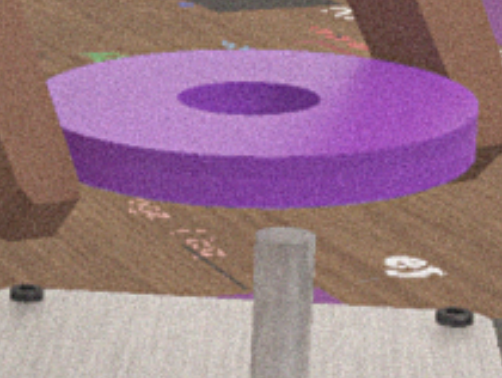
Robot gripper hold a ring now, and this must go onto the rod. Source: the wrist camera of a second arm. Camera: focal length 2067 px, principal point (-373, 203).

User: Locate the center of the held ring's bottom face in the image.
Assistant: (247, 146)
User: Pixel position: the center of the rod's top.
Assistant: (285, 235)
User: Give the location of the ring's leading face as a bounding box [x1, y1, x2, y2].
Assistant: [32, 94, 474, 209]
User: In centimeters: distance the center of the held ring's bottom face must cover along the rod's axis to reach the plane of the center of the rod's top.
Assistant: 1.2 cm
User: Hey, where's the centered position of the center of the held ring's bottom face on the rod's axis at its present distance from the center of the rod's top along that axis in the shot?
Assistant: (289, 137)
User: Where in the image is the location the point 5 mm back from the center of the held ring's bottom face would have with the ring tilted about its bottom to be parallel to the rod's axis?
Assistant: (248, 104)
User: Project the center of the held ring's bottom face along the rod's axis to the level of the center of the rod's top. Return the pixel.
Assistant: (243, 244)
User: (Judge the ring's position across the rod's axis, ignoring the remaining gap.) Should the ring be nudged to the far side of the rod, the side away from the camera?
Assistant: Yes
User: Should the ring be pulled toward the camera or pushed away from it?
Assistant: pushed
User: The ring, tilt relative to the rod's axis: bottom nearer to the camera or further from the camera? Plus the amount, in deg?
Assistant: 2° further
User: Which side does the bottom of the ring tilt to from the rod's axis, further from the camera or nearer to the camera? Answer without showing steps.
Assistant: further
